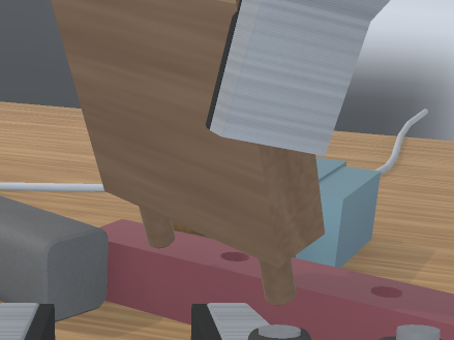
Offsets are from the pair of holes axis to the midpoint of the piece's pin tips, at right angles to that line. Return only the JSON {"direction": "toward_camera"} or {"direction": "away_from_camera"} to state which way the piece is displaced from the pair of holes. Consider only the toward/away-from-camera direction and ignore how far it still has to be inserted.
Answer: {"direction": "toward_camera"}

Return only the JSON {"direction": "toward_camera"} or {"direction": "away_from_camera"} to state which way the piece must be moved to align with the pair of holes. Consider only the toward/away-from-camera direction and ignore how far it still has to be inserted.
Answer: {"direction": "away_from_camera"}

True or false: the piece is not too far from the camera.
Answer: True

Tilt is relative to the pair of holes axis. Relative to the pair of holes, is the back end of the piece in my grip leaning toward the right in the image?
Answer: No

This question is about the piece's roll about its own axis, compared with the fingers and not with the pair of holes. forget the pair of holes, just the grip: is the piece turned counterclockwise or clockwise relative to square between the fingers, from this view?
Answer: counterclockwise

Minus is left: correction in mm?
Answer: 20.5 mm

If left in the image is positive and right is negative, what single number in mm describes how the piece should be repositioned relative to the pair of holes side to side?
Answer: -20.5 mm

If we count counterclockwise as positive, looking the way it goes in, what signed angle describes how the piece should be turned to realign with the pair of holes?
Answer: 16.6°

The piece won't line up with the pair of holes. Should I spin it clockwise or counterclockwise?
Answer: Spin it 16.6° counterclockwise.

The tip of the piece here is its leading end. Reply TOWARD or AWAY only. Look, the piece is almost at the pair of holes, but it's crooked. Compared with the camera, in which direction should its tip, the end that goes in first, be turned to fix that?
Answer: TOWARD

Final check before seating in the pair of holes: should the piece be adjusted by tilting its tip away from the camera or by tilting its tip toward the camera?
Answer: It should be adjusted by tilting its tip 17.7° toward the camera.

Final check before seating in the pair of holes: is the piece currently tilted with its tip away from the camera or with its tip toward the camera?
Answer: It is tilted with its tip 17.7° away from the camera.
